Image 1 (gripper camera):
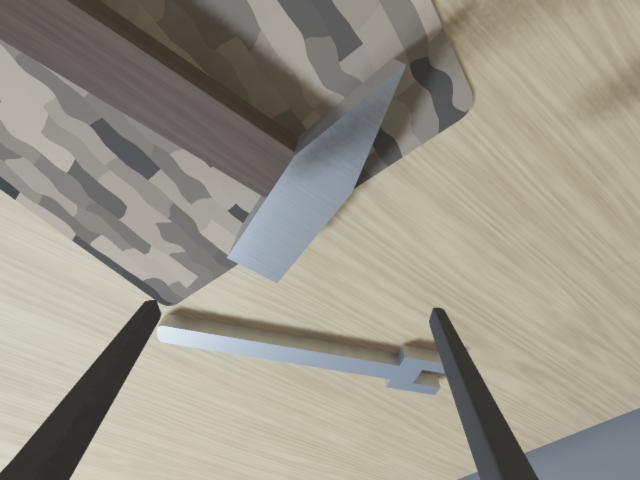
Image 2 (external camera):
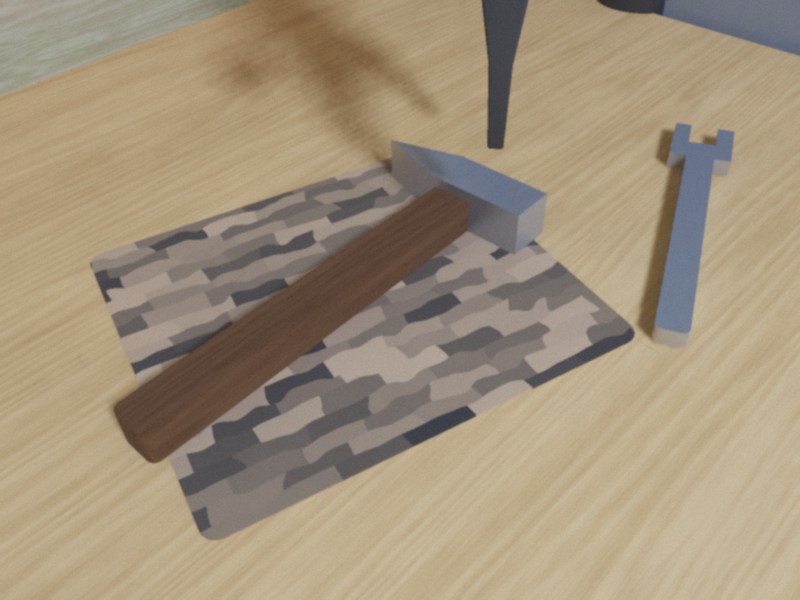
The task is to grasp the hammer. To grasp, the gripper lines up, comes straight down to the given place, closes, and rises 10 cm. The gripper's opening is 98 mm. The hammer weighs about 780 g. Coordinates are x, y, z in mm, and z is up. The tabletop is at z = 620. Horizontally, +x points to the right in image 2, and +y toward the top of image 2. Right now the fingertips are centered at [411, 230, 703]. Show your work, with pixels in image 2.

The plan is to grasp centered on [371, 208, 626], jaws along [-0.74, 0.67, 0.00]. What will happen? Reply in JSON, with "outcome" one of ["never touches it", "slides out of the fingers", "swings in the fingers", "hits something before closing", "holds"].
Open fingertips: [378, 201] and [493, 260]
Their height above the table: 6 mm
Way in: clear.
The fingers overlap it by 17 mm from their tips.
Width at the pads: 27 mm
Once gripped, the pads press on it head-on.
Weight: about 780 g
Center of mass: [454, 207], 18 mm horizontally from the middle of where it's gripped
The pads can hold that.
Answer: {"outcome": "holds"}
